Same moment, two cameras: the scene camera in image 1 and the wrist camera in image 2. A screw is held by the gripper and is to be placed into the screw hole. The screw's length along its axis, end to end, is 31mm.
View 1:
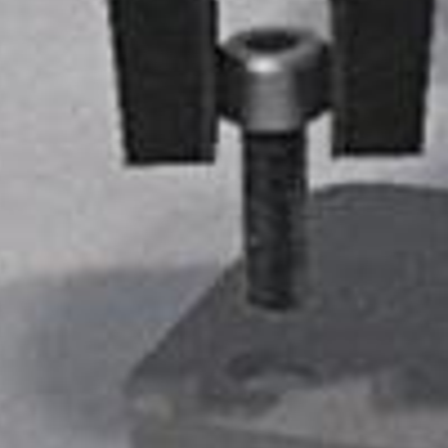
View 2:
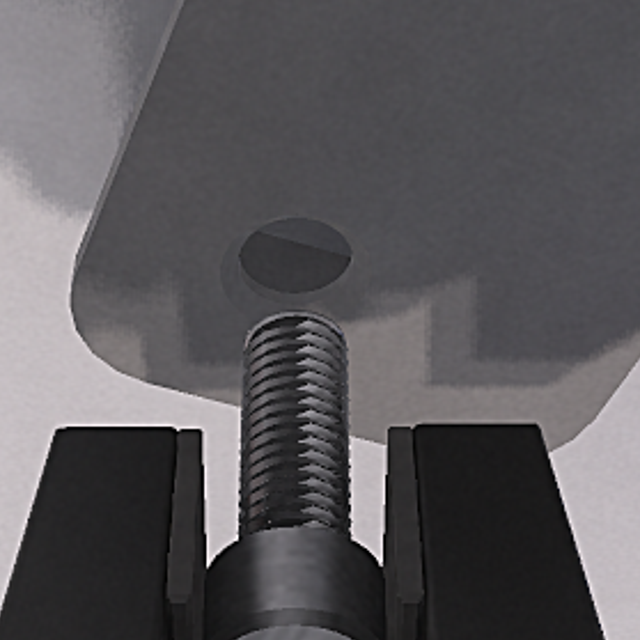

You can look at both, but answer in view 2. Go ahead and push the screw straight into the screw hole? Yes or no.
Yes. It's lined up and straight, so push it straight in.
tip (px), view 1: [276, 302]
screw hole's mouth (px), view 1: [277, 369]
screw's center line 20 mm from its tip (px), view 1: [274, 136]
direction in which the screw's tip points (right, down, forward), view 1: [0.08, 0.82, 0.57]
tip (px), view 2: [295, 345]
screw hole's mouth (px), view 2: [295, 273]
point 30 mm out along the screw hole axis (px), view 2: [294, 572]
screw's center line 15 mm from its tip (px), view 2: [294, 495]
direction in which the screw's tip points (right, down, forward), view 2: [0.06, -0.81, 0.58]
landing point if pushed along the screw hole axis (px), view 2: [295, 270]
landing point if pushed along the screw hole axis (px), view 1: [277, 368]
